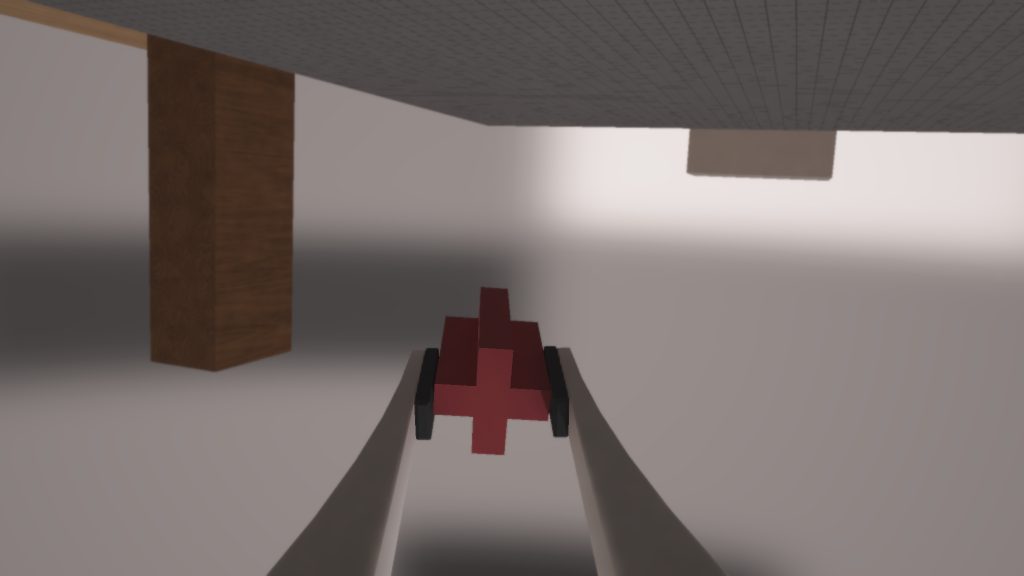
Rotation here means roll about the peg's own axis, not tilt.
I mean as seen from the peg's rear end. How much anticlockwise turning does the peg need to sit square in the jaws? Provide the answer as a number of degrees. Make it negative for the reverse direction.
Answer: 5
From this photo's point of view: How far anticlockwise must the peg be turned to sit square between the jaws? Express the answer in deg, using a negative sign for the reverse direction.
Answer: 5
